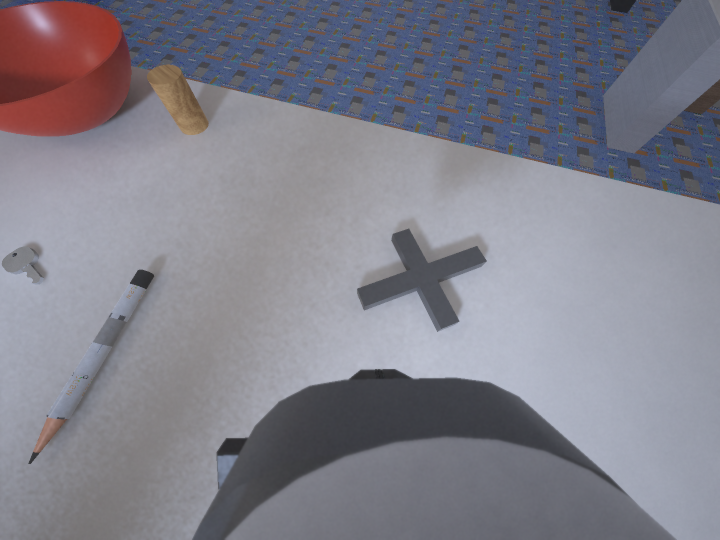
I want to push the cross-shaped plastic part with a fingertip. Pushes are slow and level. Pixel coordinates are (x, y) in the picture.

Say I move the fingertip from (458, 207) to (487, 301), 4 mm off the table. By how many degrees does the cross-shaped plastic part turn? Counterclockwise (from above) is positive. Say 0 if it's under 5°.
-45
